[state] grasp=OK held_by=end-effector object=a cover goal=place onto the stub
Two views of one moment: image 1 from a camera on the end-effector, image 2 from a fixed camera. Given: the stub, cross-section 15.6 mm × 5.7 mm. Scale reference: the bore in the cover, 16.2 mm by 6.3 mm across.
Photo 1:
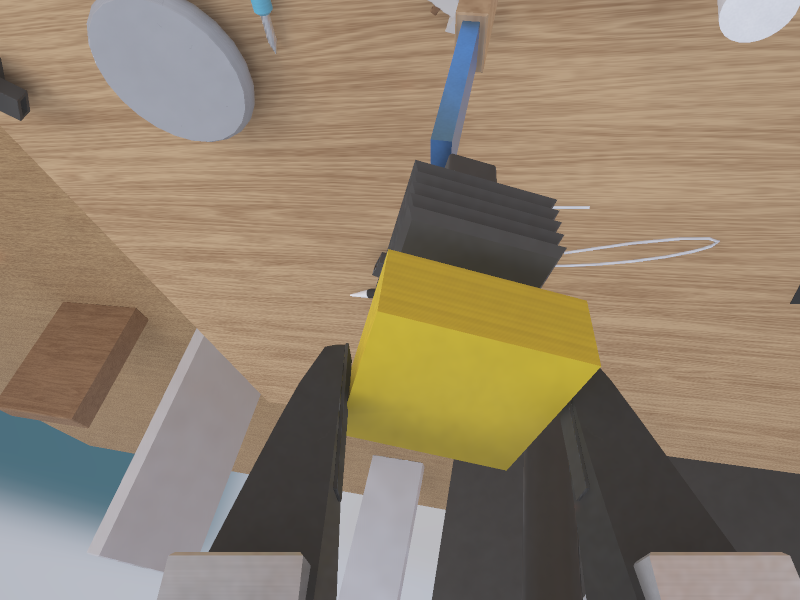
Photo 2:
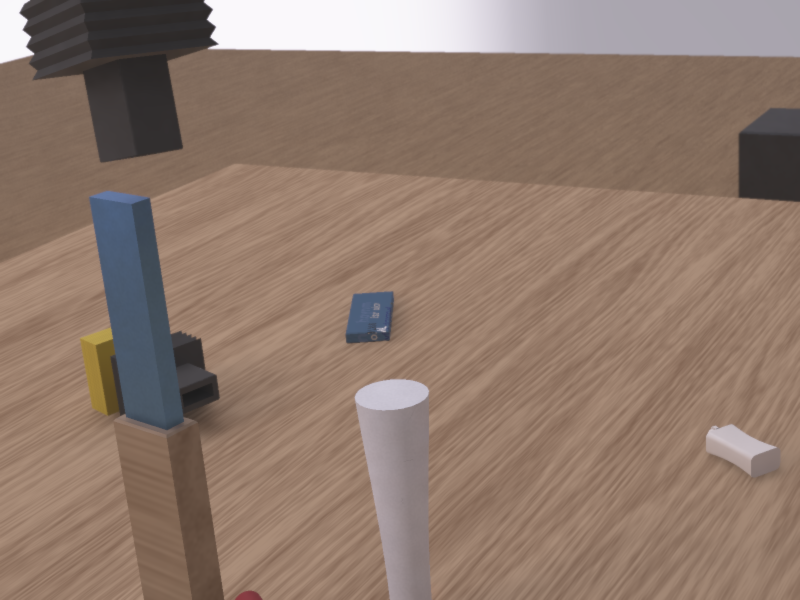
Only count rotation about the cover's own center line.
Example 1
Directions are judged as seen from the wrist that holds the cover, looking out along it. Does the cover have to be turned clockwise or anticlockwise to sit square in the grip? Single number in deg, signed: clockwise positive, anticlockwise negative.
-16
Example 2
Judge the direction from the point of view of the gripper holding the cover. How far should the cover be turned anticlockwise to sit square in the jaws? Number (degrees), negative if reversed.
16
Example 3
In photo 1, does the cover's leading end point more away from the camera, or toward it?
away
